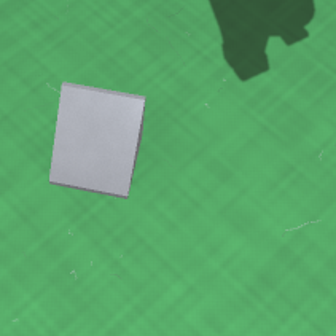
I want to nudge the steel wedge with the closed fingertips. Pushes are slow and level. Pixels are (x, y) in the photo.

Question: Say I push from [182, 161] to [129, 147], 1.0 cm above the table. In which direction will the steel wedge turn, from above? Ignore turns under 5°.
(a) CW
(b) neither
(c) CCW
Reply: b
